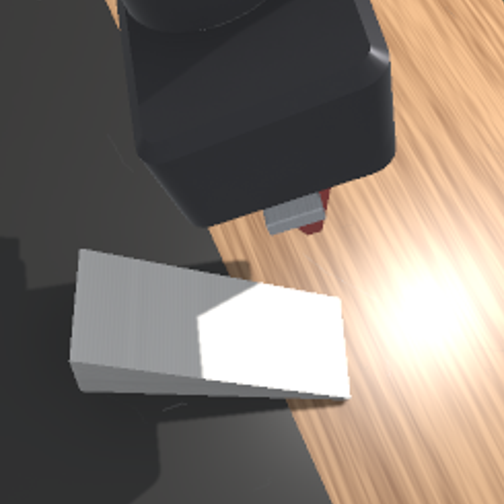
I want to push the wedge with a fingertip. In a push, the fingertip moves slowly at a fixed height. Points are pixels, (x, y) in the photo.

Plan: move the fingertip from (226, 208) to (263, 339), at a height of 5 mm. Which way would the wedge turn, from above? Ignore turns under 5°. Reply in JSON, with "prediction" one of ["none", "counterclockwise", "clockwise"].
{"prediction": "clockwise"}
